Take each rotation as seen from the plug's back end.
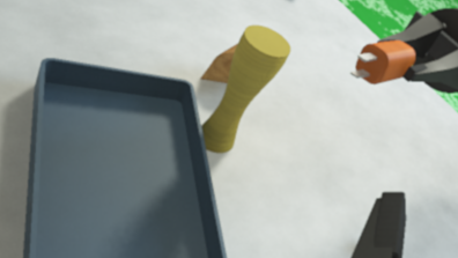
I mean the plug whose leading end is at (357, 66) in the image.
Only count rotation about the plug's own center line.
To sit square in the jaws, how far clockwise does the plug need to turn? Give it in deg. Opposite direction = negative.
-8
